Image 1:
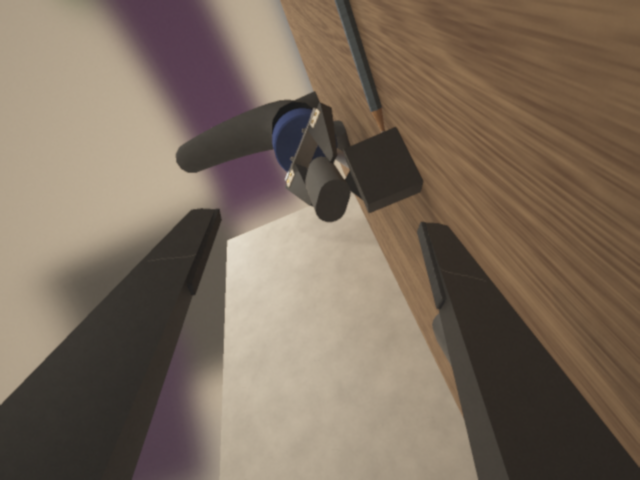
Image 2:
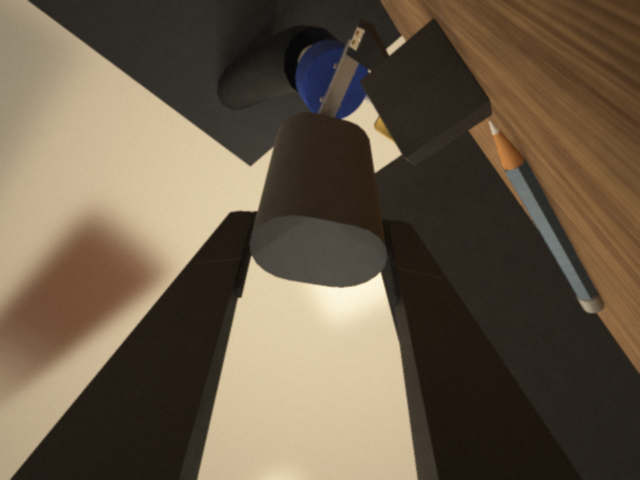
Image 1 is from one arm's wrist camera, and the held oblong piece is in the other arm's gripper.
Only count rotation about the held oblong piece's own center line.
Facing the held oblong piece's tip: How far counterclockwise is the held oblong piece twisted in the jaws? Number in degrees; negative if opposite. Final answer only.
10

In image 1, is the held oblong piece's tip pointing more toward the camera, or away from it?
Toward

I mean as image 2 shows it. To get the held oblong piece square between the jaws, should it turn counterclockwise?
Yes
